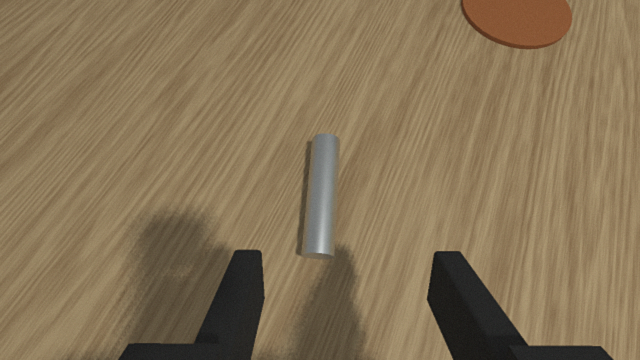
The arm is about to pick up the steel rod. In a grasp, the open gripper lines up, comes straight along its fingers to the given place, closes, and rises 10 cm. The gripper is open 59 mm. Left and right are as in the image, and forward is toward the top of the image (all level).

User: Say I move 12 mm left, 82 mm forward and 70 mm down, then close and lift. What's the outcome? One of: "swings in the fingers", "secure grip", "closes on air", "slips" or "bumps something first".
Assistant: secure grip
